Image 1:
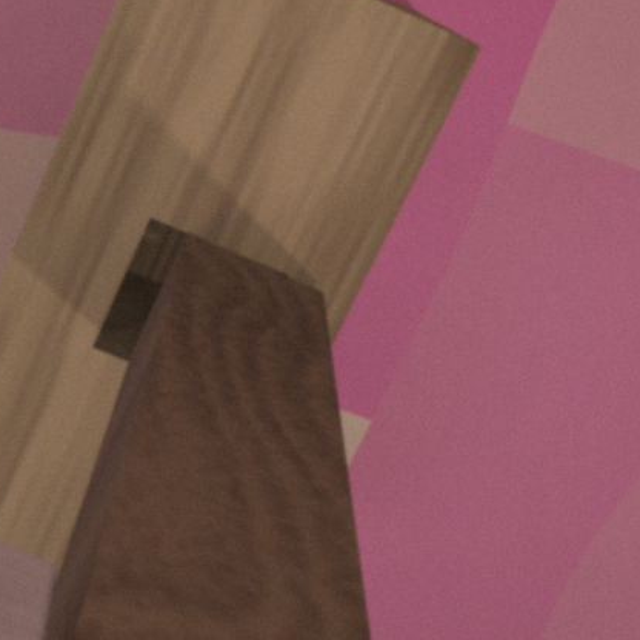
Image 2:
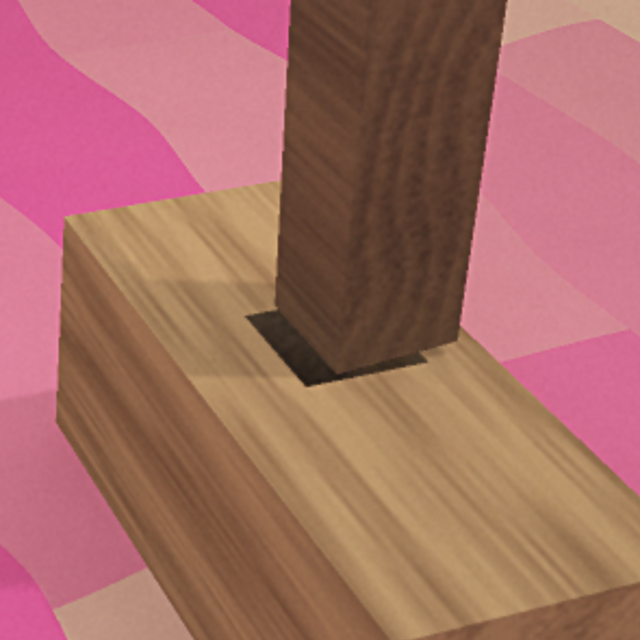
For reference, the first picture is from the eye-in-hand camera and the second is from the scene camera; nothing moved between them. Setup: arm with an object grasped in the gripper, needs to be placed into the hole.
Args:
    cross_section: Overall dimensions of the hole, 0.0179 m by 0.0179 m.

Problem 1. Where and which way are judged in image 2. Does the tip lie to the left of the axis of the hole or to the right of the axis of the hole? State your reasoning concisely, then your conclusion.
Tip at [363, 325], hole at [334, 338]
Gap along the axis ≈ 0.9 mm
Pushed straight in, it lands at [362, 330]
Its miss has a component of 26.3 px to the right
Scale that way ≈ 7.63 px/mm
Offset = 26.3 / 7.63 = 3.4 mm
So: right
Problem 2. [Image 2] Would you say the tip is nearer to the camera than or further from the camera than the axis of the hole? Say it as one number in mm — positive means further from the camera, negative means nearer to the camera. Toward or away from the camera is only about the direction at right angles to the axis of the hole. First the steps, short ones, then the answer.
Image 2: tip at [363, 325], hole at [334, 338]
Image 1: tip at [225, 324], hole at [189, 311]
Let g be the gap along the axis, d the offset away from image 2's camera, and s the offset to the right in image 2
s ≈ 3.4 mm
In image 2 it looks 2.3 mm out along the axis: 0.84 g + 0.54 d = 2.3
In image 1 it looks 4.3 mm across the axis (right is positive): 0.85 d + 0.52 s = 4.3
Solving: g = 0.8 mm, d = 3.0 mm
So: 3.0
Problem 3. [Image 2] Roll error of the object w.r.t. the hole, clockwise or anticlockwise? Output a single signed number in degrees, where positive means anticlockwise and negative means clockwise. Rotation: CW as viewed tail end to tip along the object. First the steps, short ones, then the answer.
Across its tip, its midline runs from [307, 340] to [419, 310]
Matched to the hole, that would run from [307, 340] to [419, 310]
So it's rolled about 0°
So: 0
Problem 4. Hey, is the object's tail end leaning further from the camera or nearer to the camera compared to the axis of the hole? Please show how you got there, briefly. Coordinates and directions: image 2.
If it were straight, the object would be seen about 58° from end-on
It's seen about 56° from end-on
Its tail end leans 58 - 56 = 2° nearer to the camera, so its tip points further from the camera
So: nearer
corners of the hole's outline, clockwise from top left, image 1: [150, 217], [288, 274], [227, 401], [92, 347]
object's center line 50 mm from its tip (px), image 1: [199, 545]
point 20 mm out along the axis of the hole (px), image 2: [357, 204]
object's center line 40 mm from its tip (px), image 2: [391, 43]
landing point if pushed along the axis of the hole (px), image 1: [225, 322]
